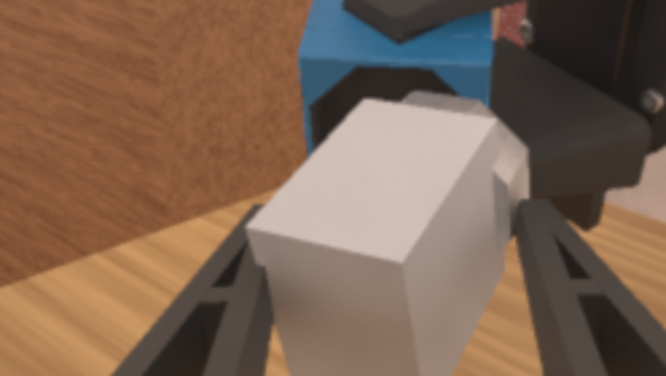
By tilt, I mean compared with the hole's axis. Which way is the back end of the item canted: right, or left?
It's canted left.
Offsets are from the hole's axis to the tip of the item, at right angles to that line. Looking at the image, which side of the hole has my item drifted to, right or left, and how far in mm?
Right, 10.3 mm
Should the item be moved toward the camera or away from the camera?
away from the camera
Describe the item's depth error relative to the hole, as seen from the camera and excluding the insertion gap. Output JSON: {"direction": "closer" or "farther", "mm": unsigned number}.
{"direction": "closer", "mm": 3.1}
